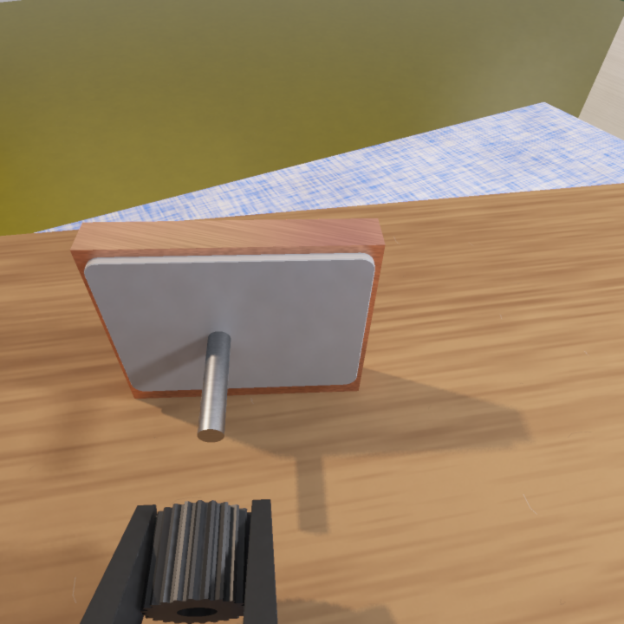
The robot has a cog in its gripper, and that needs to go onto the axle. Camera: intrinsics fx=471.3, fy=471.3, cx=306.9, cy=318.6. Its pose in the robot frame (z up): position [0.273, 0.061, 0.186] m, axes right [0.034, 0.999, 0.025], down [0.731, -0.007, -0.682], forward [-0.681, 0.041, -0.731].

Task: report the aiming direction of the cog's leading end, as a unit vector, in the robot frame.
[-1.00, -0.02, 0.00]

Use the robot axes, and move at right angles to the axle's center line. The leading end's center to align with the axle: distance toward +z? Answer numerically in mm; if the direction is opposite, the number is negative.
0.0

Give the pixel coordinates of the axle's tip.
(210, 435)

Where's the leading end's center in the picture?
(205, 519)

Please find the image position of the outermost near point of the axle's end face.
(211, 429)

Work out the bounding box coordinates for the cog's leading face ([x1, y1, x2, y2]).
[160, 502, 248, 534]

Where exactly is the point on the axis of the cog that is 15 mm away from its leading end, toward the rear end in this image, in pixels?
(200, 575)

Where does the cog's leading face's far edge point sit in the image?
(203, 534)

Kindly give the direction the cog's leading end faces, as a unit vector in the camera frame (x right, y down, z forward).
[-0.06, -0.73, 0.68]

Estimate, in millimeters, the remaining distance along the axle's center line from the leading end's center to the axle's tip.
27.1 mm

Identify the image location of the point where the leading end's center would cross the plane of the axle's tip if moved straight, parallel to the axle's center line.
(212, 435)

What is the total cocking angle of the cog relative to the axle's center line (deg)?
0
